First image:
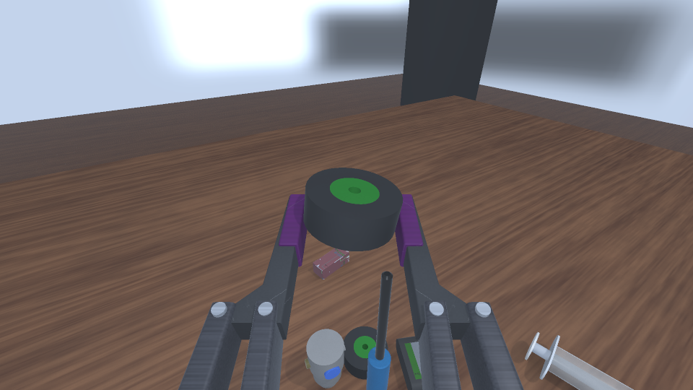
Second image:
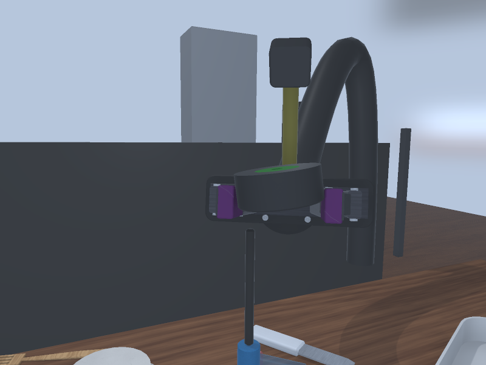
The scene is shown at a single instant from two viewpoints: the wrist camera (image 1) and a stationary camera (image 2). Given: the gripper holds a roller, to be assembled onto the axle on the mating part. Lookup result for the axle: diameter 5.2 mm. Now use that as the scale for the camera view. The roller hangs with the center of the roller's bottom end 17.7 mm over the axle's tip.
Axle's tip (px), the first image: (387, 273)
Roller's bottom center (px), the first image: (349, 221)
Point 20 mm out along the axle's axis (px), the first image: (390, 239)
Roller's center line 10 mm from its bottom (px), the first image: (352, 203)
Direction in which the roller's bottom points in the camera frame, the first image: [-0.14, 0.84, 0.52]
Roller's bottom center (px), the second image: (280, 202)
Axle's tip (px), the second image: (250, 228)
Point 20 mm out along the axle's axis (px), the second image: (250, 192)
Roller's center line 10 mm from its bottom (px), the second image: (278, 182)
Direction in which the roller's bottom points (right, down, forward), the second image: [0.13, 0.99, 0.11]
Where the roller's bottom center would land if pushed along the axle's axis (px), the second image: (280, 238)
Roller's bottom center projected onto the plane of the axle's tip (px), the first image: (349, 249)
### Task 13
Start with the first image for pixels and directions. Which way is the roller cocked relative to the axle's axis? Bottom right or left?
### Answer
Left
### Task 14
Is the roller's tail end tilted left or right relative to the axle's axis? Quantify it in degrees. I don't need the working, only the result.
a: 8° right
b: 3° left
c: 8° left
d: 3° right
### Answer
a
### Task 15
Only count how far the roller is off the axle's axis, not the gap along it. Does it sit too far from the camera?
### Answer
Yes.
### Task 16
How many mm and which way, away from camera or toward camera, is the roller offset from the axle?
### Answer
14 mm away from the camera.
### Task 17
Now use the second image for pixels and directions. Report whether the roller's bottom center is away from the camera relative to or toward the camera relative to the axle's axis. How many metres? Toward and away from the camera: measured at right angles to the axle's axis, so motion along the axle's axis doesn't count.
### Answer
0.017 m toward
